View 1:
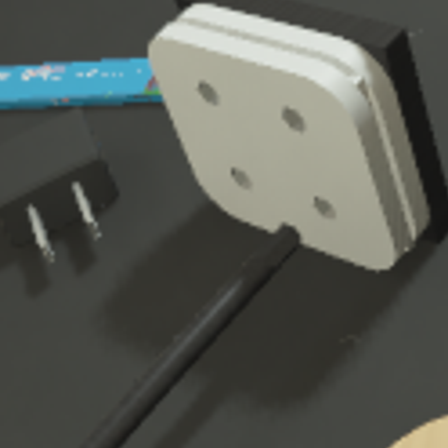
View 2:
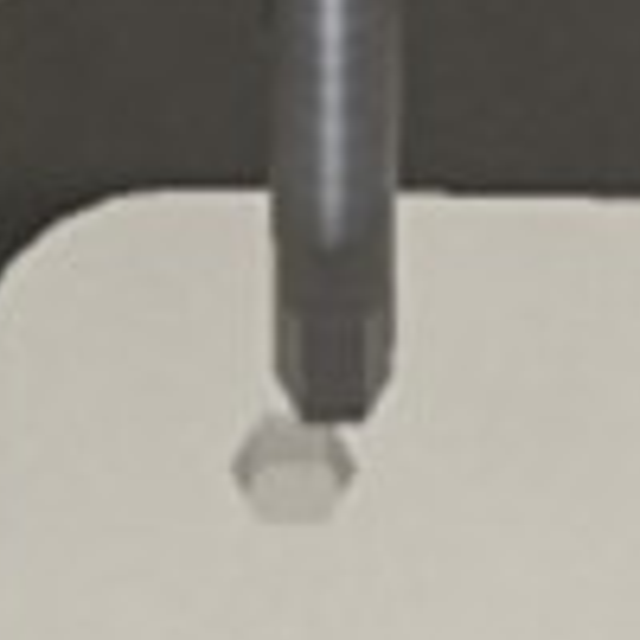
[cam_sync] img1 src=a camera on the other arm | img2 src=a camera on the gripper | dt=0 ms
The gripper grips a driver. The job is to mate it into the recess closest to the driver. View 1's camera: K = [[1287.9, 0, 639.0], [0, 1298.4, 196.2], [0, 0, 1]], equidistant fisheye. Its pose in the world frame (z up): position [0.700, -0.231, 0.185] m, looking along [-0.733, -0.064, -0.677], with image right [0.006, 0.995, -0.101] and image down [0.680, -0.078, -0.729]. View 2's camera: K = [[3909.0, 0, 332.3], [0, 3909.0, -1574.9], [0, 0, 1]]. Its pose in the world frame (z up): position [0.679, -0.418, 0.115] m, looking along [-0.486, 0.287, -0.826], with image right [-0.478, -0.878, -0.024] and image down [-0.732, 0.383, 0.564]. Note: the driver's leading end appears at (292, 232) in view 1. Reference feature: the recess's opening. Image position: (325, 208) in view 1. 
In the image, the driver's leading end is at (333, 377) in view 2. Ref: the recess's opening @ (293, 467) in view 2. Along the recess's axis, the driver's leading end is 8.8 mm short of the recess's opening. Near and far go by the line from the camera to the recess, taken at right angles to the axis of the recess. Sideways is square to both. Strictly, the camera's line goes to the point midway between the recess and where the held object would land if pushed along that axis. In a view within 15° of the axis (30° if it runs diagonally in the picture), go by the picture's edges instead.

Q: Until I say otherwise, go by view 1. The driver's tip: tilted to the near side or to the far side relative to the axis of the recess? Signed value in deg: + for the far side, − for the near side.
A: 0
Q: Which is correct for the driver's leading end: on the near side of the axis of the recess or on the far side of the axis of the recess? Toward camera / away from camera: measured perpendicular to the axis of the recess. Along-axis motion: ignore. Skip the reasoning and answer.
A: far side
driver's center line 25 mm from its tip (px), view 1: (219, 313)
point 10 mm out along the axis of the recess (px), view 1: (296, 239)
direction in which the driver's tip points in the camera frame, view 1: [0.47, -0.63, 0.61]
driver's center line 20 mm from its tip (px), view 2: (333, 151)
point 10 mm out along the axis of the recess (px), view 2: (292, 363)
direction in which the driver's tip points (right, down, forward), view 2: [0.00, 0.83, 0.56]
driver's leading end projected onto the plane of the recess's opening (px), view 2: (333, 469)
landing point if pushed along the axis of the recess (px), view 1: (317, 206)
